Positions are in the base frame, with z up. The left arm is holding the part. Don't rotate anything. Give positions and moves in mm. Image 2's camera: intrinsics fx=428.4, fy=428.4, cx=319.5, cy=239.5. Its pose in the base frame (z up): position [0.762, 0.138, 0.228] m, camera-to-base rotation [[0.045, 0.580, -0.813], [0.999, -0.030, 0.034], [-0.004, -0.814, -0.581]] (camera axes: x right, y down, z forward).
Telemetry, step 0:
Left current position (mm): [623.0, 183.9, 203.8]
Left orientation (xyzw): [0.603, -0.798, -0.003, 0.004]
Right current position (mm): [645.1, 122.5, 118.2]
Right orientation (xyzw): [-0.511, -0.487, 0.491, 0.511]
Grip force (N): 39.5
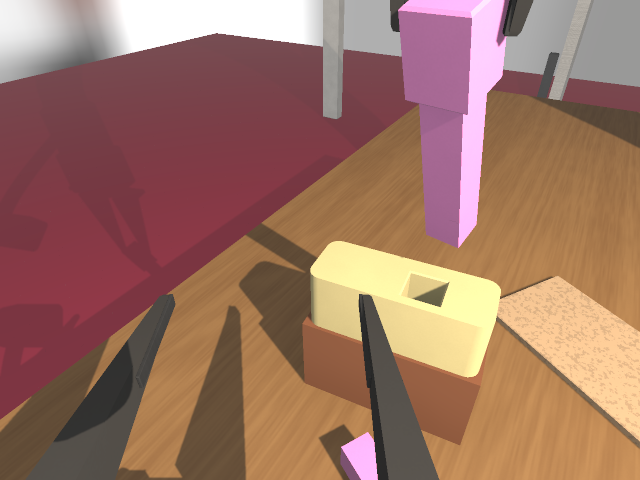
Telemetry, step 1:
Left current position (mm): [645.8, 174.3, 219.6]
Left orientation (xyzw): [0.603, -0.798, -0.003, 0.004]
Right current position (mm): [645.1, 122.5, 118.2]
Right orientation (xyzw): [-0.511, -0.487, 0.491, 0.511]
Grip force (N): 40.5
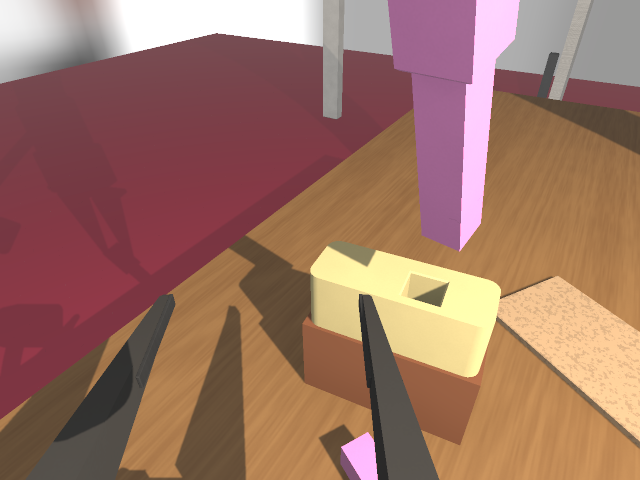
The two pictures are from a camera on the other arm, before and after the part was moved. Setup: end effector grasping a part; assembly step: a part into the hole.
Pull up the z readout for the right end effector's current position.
118.2
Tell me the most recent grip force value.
40.5 N
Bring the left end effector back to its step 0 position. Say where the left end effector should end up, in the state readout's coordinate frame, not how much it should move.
[623.0, 183.9, 203.8]
